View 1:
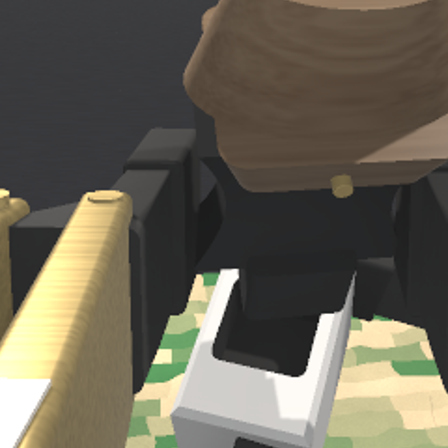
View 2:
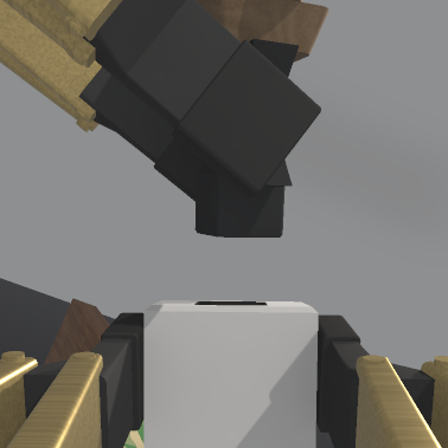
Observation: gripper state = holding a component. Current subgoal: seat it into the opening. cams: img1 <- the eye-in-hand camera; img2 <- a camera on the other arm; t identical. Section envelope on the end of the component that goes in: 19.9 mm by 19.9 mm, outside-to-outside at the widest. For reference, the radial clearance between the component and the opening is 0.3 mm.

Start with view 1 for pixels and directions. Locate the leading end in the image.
(287, 274)
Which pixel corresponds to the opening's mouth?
(268, 325)
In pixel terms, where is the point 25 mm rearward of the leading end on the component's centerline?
(303, 201)
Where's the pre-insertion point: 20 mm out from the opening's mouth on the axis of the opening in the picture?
(266, 275)
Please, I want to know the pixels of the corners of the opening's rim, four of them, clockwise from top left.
(236, 274), (326, 294), (303, 379), (208, 357)
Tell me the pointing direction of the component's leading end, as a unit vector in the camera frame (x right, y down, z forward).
[-0.13, 0.65, 0.74]
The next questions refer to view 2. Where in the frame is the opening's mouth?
(231, 303)
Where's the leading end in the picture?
(237, 235)
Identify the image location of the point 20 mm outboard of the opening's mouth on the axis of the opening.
(232, 234)
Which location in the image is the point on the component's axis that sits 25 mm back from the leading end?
(240, 144)
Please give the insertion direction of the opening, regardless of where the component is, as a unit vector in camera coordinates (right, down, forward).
[-0.01, 1.00, 0.06]
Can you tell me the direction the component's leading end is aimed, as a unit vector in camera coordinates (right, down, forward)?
[-0.03, 0.98, 0.17]
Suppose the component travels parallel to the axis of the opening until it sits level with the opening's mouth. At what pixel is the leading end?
(237, 304)
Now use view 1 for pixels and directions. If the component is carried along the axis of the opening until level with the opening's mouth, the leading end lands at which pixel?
(288, 322)
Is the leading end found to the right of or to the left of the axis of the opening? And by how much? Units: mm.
4 mm right
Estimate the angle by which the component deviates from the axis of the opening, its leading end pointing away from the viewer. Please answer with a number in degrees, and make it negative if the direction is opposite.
1
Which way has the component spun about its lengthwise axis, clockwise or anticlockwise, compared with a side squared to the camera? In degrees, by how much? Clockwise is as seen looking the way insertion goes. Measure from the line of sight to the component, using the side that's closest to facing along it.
19° anticlockwise
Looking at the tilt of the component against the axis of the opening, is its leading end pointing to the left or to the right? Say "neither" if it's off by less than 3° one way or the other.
Left
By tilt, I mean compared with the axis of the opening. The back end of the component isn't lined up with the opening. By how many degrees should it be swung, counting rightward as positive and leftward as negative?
-7°
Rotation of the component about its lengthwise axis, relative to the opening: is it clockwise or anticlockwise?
Anticlockwise
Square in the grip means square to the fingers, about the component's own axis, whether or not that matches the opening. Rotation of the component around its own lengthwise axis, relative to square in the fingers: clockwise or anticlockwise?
Anticlockwise
